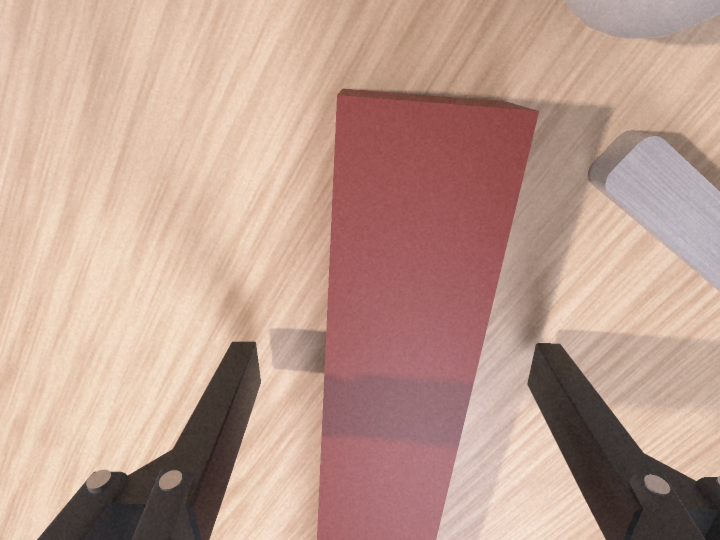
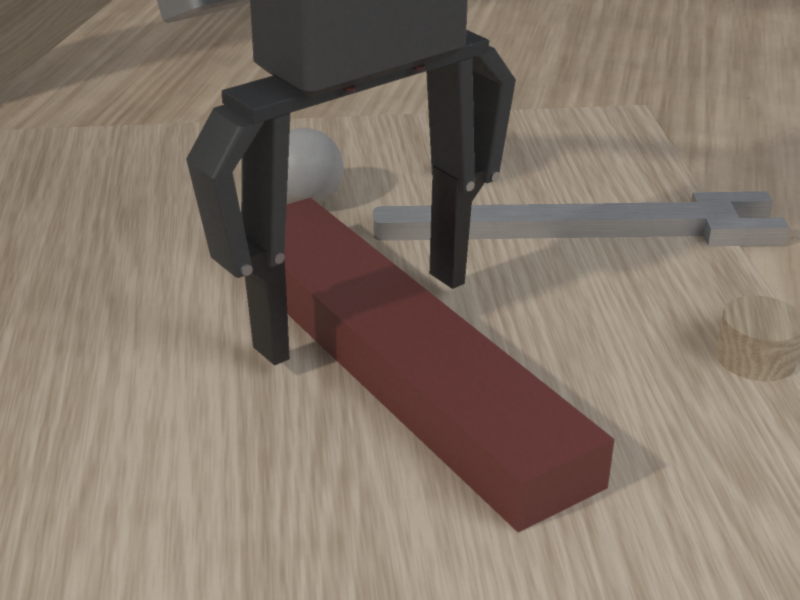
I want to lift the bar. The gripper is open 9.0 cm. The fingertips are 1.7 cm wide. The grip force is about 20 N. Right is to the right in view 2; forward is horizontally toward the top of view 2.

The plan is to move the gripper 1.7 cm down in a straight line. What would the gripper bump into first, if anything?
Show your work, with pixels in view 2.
Path of the gripper's tip: (363, 314) to (363, 344)
Height above the table: 0.9 cm to -0.7 cm
After 1.0 cm, a finger hits the table at (428, 290).
Answer: The table
